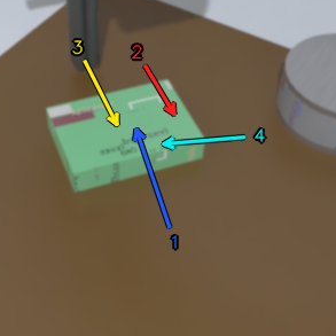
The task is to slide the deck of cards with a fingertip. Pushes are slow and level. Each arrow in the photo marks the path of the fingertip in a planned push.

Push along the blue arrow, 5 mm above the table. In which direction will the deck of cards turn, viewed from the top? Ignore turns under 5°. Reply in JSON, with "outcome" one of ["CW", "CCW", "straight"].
{"outcome": "CCW"}
